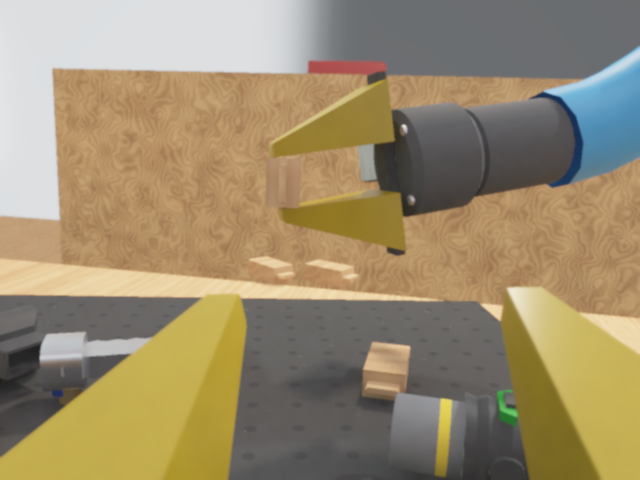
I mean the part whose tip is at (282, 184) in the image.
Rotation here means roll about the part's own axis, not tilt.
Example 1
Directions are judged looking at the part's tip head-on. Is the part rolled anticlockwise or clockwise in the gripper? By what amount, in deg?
clockwise, 10°
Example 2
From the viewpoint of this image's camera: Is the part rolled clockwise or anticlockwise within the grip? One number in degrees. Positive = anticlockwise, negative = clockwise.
-10
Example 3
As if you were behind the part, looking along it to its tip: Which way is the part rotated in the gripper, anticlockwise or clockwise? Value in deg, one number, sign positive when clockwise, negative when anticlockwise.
-10
